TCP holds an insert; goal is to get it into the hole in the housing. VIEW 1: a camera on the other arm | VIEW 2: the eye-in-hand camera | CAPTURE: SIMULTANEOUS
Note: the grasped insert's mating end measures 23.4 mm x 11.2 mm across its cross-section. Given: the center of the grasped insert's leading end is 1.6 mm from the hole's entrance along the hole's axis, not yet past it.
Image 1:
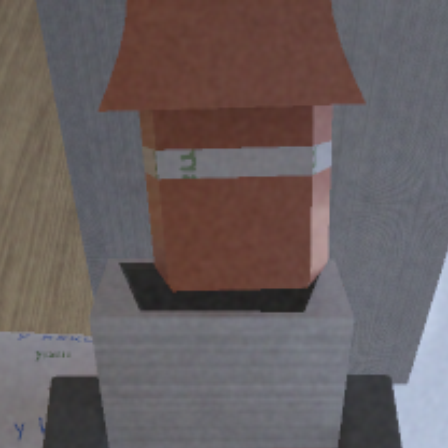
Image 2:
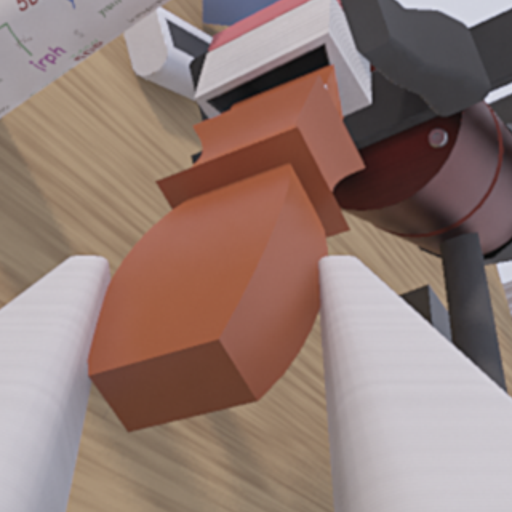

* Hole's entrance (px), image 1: (222,286)
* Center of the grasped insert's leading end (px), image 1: (240,279)
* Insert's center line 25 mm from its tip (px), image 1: (231,41)
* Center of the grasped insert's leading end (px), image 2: (295,106)
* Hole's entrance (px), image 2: (282,100)
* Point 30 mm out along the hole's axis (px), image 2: (270,187)
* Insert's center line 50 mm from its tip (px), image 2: (238,234)
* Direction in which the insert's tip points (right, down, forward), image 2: [0.21, -0.47, 0.86]
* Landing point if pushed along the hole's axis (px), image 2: (295,102)
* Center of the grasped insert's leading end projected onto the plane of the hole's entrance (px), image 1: (240,291)
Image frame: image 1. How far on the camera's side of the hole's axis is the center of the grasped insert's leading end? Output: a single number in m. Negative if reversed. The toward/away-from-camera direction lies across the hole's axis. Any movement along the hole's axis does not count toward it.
0.0017
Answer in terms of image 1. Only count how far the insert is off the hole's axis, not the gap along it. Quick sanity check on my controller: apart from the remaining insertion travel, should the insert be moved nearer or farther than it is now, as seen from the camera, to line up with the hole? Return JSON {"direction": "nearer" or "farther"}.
{"direction": "farther"}
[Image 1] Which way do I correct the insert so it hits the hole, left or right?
left
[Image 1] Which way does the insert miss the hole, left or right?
right
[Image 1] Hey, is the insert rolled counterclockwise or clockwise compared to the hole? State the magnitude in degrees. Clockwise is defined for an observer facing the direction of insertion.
Clockwise, 2°
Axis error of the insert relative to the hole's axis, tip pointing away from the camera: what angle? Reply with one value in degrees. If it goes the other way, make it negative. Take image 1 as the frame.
-10
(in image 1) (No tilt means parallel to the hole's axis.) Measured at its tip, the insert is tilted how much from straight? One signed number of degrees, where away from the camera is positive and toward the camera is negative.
-10°
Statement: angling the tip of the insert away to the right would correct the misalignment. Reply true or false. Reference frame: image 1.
false
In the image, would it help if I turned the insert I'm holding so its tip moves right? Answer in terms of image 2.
No
